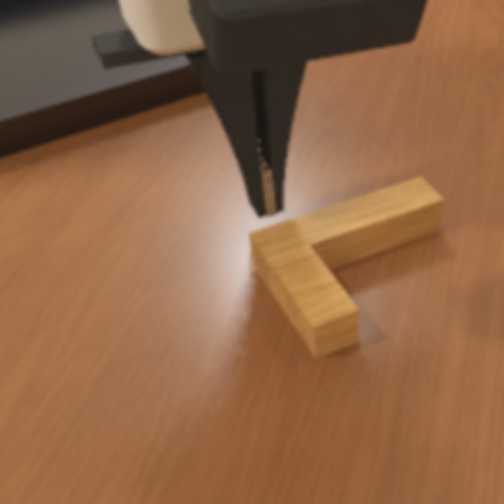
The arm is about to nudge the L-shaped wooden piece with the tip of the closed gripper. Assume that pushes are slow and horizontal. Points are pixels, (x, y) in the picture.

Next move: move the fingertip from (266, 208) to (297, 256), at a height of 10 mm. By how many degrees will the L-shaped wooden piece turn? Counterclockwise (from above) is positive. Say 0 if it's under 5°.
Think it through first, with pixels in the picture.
In the picture, it goes mostly down.
The center of mass is at (338, 252).
The push's line passes left of the center of mass.
Pushing down, left of the center of mass, turns it counterclockwise.
Answer: 20
